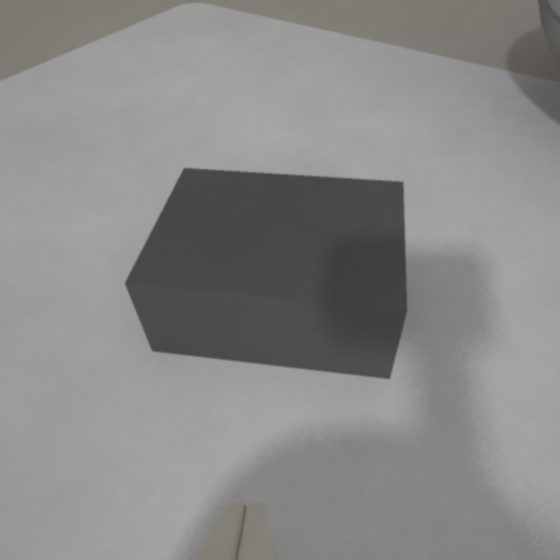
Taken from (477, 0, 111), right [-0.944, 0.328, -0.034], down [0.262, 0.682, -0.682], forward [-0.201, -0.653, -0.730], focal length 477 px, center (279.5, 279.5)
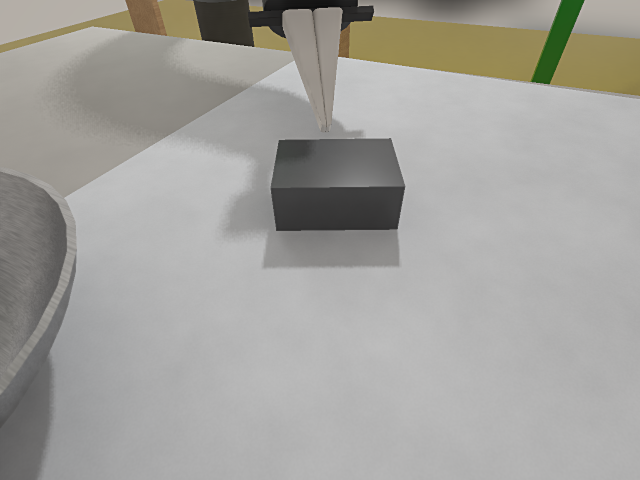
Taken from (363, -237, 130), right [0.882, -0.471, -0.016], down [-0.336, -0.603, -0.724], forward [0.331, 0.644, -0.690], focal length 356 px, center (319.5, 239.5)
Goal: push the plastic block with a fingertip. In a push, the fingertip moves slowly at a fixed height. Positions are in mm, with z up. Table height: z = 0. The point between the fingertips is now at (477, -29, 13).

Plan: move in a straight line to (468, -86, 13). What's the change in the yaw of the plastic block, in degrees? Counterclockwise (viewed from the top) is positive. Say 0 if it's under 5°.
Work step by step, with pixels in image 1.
The push goes from (247, 526) to (221, 302).
In image 1, it goes mostly up.
The center of mass is at (279, 265).
The push's line passes left of the center of mass.
Pushing up, left of the center of mass, turns it clockwise.
Answer: -15
